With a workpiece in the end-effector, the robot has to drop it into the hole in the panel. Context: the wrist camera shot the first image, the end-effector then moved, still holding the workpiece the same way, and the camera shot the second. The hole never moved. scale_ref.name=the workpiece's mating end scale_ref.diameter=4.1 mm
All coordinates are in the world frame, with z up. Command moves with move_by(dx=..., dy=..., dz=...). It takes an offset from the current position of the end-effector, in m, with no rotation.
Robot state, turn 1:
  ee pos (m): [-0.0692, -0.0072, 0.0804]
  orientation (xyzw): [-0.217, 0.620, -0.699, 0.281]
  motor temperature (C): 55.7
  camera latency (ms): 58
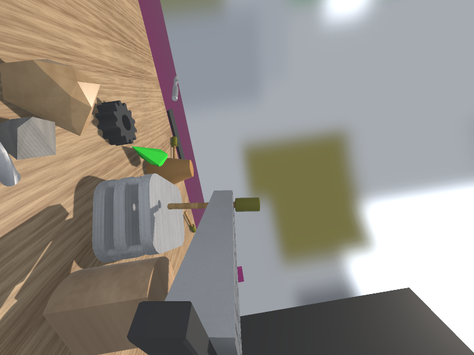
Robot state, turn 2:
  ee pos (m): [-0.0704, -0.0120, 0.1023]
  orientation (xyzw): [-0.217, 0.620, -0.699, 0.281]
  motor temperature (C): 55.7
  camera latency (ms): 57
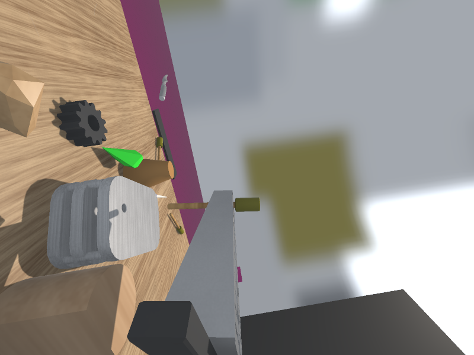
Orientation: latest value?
[-0.217, 0.620, -0.699, 0.281]
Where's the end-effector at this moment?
[-0.0704, -0.0120, 0.1023]
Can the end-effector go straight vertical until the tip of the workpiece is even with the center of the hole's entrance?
move_by(dx=0.0000, dy=0.0000, dz=-0.0282)
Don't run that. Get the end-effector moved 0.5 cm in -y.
move_by(dx=0.0000, dy=-0.0050, dz=0.0000)
